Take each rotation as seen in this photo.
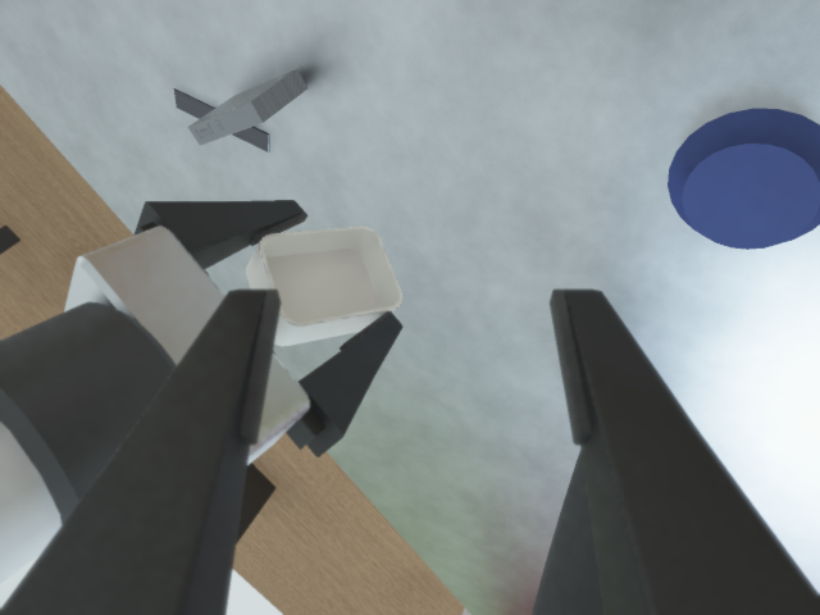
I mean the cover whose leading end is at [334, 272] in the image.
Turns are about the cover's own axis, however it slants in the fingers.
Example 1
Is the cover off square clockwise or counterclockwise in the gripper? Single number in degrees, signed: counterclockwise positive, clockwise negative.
-23
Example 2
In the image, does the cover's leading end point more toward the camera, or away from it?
Toward
